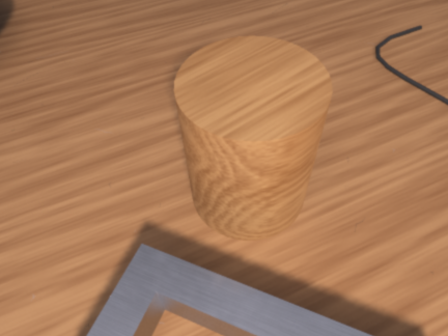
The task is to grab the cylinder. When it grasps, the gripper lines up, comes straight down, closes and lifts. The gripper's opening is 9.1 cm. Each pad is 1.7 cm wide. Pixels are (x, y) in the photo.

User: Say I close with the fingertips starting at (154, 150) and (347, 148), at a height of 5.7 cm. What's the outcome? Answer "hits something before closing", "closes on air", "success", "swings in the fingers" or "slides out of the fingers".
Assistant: success
